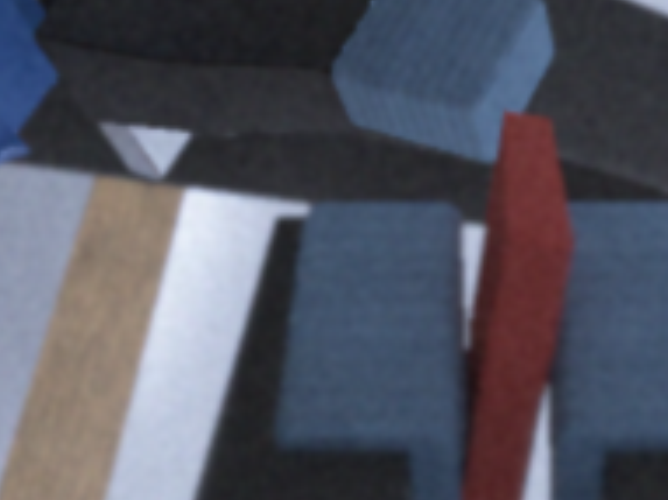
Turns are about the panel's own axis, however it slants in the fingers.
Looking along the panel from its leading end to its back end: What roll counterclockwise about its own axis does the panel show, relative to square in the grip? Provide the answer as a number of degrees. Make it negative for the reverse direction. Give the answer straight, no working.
9.6
